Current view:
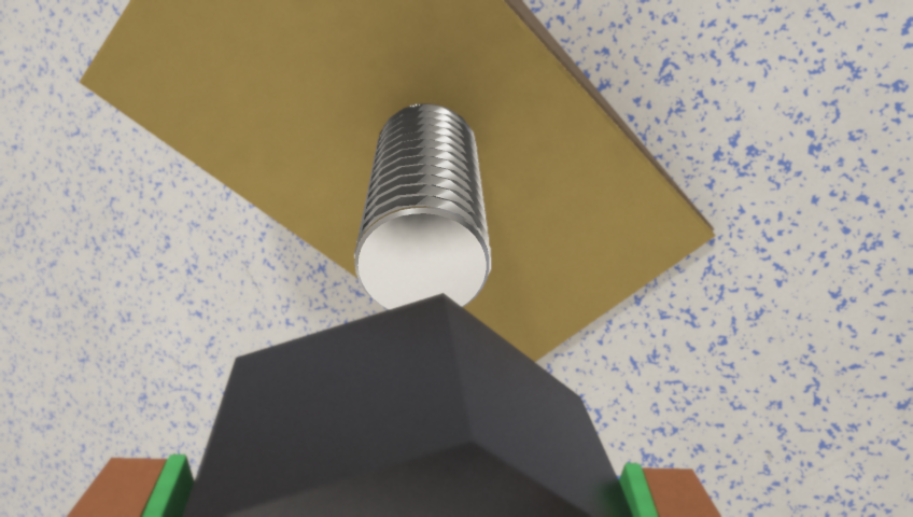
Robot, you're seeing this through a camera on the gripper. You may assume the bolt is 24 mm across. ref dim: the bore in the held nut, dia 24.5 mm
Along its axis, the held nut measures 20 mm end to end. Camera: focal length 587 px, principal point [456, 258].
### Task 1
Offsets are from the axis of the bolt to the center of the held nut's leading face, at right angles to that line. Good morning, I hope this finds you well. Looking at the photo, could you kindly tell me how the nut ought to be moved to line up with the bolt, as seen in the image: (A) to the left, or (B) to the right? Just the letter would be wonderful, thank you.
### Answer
B

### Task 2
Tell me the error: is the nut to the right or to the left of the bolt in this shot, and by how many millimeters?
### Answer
To the left, 2 millimeters

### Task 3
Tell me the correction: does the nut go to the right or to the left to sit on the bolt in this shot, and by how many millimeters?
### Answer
To the right, 2 millimeters

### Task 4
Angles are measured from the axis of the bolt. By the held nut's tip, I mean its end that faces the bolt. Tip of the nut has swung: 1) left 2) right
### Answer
1

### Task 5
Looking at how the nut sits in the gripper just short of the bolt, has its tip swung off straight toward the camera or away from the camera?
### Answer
Its tip has swung 7° away from the camera.
